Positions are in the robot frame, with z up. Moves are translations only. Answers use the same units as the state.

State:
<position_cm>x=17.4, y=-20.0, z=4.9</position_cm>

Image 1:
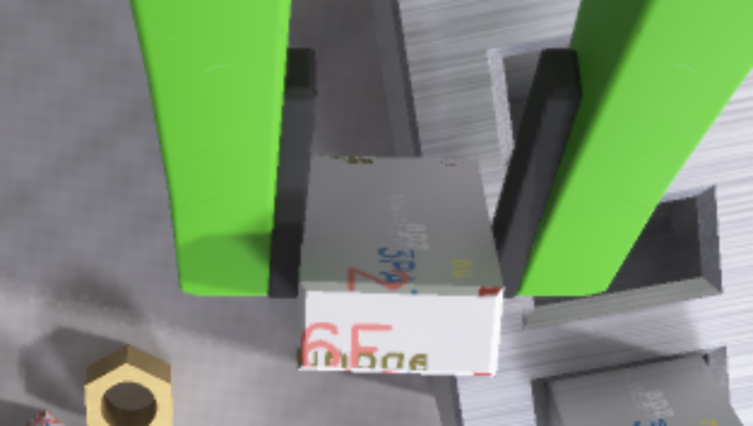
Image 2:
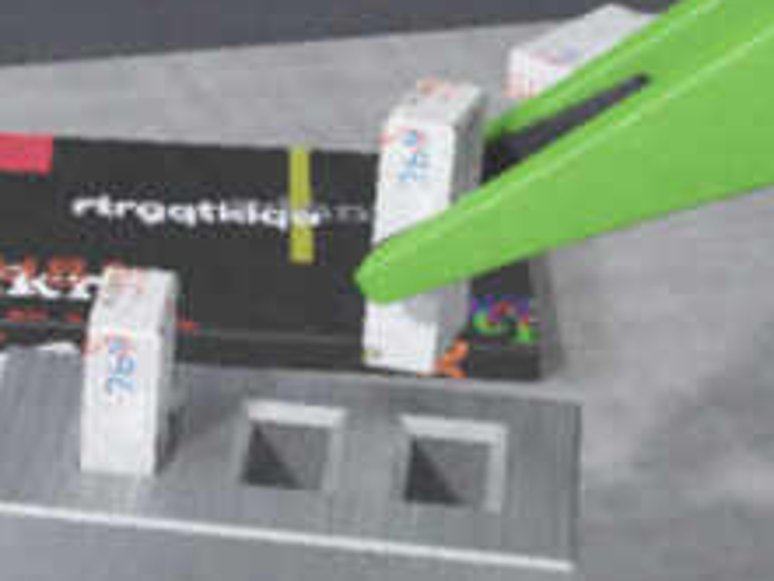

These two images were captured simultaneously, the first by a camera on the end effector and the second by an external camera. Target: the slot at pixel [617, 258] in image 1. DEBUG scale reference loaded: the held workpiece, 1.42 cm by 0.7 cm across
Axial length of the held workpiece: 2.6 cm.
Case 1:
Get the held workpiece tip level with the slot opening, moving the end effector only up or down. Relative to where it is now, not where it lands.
x=0.0, y=0.0, z=-0.3
